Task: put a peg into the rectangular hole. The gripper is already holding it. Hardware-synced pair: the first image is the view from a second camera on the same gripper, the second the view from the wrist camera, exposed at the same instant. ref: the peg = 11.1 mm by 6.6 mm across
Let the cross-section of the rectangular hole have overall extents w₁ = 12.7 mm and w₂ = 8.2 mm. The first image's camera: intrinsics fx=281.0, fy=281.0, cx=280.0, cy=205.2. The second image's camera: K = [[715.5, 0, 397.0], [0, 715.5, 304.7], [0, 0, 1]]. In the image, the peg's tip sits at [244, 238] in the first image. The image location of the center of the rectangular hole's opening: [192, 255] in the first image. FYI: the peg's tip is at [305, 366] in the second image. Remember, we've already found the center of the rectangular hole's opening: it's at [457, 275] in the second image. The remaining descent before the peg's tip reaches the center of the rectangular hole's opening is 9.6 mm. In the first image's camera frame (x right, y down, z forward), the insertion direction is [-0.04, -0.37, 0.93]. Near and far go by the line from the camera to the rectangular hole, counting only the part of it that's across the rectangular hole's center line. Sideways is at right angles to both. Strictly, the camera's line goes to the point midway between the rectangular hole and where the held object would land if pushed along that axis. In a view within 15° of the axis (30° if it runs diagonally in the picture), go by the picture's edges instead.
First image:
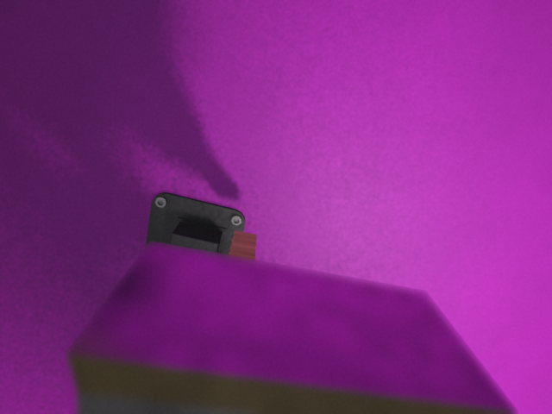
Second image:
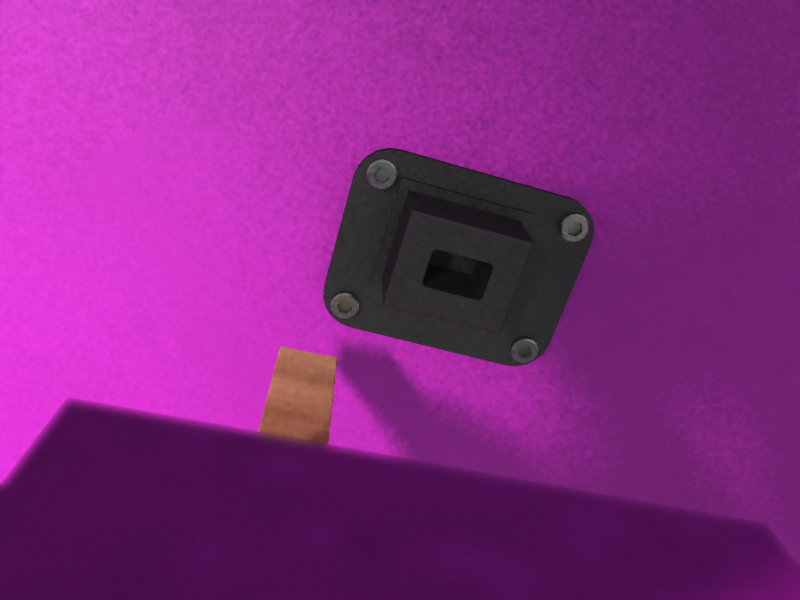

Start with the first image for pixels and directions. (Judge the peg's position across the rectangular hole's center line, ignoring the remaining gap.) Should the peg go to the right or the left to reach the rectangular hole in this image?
The left
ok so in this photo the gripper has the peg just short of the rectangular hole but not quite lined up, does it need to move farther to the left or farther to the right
farther to the left
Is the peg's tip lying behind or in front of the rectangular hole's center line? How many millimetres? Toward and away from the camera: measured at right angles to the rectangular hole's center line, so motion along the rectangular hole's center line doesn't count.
in front, 24.3 mm
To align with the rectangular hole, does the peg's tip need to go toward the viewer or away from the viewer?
away
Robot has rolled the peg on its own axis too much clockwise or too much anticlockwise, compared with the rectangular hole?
anticlockwise
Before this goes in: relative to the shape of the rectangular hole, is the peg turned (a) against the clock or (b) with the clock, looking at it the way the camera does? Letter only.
a
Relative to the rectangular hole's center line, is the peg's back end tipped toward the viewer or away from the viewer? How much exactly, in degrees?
toward, 2°
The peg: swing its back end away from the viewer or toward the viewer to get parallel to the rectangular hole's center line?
away
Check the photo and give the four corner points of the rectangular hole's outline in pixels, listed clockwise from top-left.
[181, 246], [205, 251], [202, 263], [179, 258]
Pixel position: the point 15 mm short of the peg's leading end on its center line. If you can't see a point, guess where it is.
[242, 253]
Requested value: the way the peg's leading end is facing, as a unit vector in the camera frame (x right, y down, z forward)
[-0.05, -0.34, 0.94]
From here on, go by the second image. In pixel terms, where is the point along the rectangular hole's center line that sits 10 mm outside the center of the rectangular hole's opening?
[463, 295]
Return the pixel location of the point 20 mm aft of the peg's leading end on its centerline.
[294, 427]
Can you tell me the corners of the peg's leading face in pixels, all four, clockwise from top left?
[279, 346], [337, 357], [330, 386], [274, 375]
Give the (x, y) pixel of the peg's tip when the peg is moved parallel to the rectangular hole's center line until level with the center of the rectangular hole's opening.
[309, 343]
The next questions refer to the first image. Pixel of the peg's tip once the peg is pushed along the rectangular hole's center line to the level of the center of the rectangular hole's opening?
[245, 229]
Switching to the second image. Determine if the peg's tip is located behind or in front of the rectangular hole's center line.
behind
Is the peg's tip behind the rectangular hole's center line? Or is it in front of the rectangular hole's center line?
behind
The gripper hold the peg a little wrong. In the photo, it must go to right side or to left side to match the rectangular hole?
Right side
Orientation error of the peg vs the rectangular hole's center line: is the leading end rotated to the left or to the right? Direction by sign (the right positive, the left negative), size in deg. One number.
0
